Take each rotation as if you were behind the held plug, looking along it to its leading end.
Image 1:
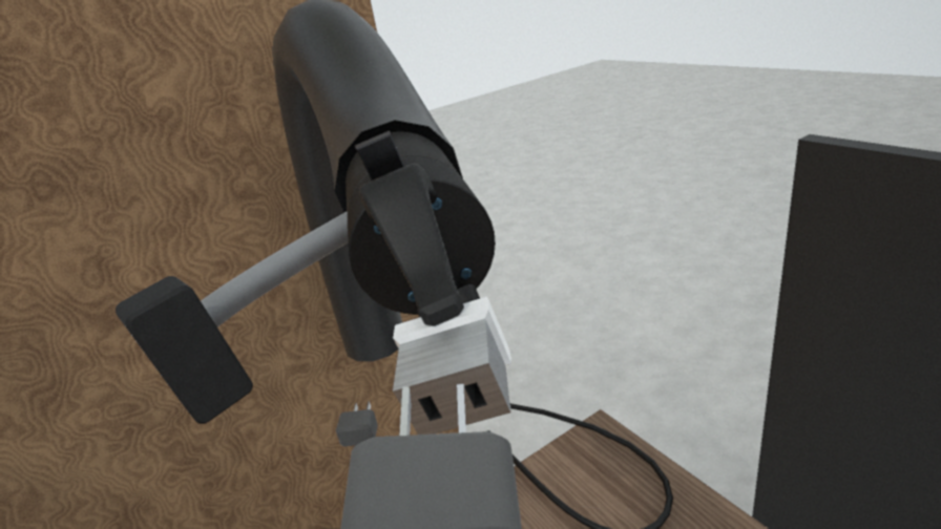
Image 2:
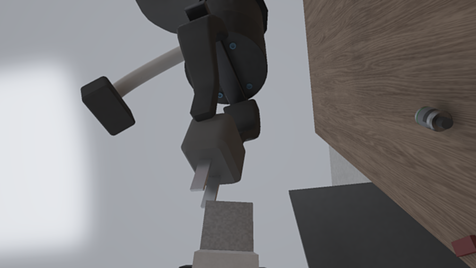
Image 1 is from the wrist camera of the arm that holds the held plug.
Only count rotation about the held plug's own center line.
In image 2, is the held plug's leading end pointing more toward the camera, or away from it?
Toward

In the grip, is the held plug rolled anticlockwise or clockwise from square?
Anticlockwise
